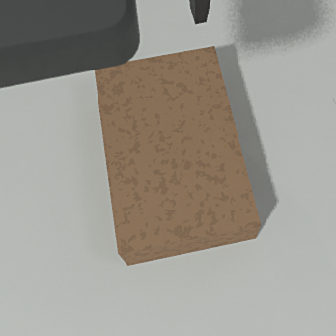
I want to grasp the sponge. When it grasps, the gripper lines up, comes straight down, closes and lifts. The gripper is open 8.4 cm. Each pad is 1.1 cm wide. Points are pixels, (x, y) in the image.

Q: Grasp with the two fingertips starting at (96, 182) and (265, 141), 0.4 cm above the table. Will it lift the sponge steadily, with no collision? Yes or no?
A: Yes
